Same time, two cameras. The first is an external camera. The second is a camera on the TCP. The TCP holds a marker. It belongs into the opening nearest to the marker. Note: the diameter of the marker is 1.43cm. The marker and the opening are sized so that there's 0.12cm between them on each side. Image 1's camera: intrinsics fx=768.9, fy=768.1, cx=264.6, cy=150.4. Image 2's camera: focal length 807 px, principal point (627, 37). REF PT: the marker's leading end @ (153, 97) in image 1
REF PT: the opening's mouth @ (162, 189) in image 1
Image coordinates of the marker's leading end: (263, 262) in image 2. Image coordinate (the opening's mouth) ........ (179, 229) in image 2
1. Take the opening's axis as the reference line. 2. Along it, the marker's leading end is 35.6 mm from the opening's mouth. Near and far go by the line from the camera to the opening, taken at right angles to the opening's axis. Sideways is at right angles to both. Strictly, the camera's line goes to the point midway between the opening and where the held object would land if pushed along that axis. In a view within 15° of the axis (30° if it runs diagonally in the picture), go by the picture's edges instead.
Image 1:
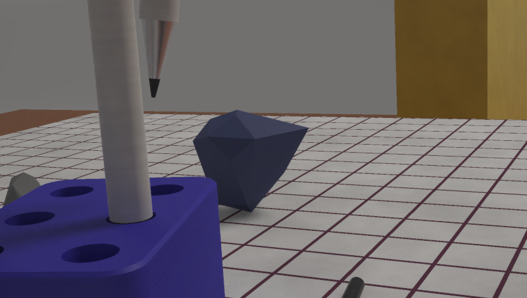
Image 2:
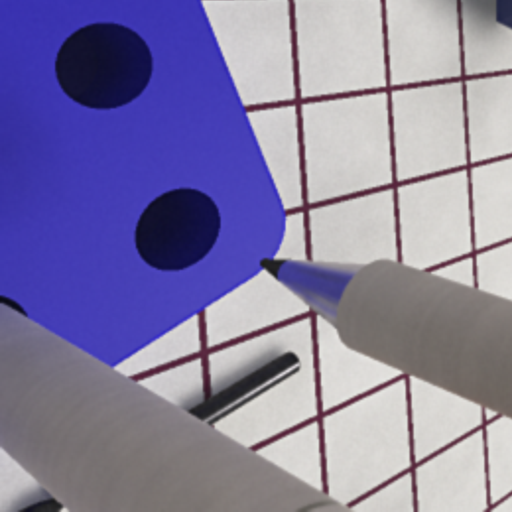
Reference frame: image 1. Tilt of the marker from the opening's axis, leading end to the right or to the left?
Left
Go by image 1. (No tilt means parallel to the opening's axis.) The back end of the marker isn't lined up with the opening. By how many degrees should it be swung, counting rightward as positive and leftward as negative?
-9°
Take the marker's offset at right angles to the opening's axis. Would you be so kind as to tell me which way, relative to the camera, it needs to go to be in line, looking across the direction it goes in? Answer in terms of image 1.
Away from the camera
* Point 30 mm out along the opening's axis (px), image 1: (155, 111)
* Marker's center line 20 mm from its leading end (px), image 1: (156, 42)
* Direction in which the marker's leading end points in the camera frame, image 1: [-0.09, 0.98, 0.15]
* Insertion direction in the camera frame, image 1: [0.06, 0.98, 0.20]
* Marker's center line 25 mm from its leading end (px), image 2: (360, 299)
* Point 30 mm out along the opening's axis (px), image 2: (254, 251)
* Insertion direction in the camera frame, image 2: [-0.79, 0.01, 0.61]
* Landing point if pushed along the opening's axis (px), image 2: (172, 234)
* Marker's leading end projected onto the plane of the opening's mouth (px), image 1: (161, 190)
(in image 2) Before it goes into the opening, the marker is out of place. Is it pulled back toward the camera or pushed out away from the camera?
Pulled back
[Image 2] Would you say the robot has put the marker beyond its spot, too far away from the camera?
No
